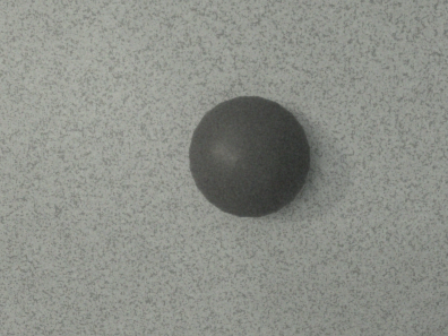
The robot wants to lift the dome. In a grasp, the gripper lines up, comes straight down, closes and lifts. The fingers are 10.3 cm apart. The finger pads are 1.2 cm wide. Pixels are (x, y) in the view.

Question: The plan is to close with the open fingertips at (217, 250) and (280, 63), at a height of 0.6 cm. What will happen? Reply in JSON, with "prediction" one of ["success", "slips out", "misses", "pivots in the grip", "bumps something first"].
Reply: {"prediction": "success"}
